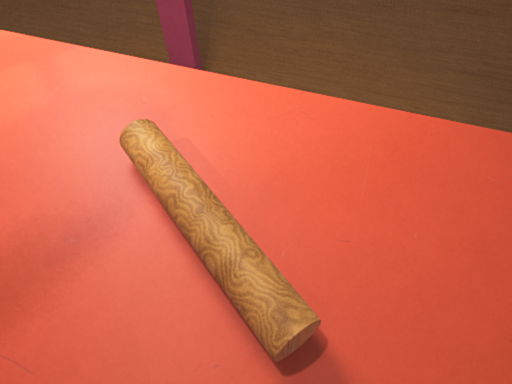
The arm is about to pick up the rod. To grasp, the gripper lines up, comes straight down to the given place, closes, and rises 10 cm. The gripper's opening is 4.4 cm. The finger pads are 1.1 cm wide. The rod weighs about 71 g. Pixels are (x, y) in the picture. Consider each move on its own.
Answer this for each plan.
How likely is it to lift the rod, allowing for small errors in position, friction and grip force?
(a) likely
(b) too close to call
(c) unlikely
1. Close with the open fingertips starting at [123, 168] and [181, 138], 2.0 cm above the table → b
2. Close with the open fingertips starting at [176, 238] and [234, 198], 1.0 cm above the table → a
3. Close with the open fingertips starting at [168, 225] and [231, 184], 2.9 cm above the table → c
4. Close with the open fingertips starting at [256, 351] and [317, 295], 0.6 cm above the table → a
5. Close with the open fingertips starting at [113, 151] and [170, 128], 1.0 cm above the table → a
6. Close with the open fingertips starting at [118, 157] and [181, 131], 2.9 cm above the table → c
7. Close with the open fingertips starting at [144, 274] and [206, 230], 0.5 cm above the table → c
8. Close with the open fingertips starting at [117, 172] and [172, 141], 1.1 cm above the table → a
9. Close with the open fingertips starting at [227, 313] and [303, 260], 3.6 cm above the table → c
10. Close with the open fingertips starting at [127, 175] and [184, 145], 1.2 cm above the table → a
